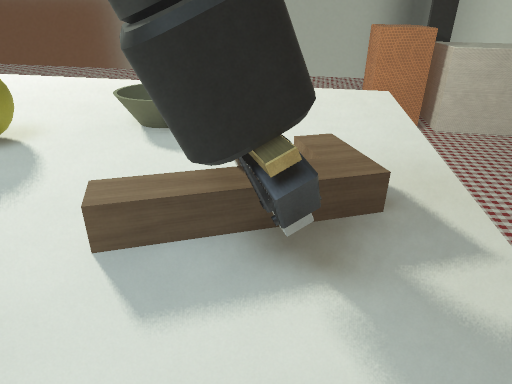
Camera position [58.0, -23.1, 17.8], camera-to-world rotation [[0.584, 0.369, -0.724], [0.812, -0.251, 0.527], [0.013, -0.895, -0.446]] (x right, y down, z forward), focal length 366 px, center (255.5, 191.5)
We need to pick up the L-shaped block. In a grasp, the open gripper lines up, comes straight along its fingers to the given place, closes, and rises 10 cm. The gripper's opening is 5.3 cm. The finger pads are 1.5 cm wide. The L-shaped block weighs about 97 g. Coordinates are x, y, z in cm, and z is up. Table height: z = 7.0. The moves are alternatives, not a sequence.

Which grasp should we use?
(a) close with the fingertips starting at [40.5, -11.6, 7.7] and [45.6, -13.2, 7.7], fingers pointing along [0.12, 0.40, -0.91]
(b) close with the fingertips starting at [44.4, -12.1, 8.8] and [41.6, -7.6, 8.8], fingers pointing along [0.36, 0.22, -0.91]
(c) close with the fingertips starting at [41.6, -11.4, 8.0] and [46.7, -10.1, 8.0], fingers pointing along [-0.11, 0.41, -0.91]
(a)

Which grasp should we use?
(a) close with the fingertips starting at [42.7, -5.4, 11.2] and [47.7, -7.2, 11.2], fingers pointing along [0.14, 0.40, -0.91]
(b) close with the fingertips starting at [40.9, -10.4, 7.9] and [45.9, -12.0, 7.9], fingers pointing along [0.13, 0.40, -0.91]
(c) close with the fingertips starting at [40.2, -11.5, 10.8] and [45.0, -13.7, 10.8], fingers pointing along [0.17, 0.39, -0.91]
(b)

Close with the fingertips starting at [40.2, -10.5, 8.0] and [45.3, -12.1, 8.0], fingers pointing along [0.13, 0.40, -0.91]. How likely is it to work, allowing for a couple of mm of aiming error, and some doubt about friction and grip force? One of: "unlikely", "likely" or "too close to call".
likely

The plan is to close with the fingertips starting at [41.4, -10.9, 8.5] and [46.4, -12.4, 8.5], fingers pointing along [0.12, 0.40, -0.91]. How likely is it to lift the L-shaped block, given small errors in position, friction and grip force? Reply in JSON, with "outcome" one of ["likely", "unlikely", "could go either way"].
{"outcome": "likely"}
